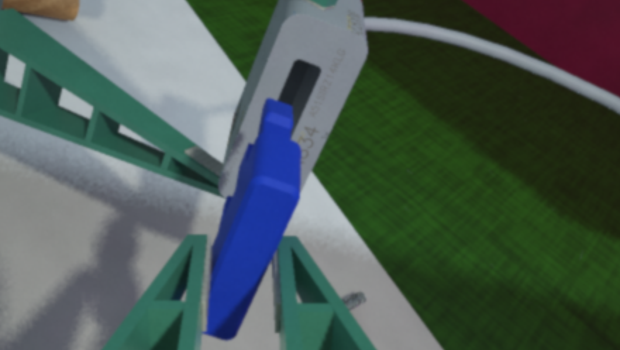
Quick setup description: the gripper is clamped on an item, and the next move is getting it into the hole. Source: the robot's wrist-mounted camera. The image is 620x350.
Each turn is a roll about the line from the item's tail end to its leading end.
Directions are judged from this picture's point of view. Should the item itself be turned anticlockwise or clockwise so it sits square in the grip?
anticlockwise

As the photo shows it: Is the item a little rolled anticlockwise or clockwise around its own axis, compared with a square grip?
clockwise

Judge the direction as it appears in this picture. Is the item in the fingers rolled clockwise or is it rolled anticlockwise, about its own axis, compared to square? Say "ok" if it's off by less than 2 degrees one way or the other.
clockwise

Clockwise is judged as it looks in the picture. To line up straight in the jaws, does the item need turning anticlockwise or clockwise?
anticlockwise
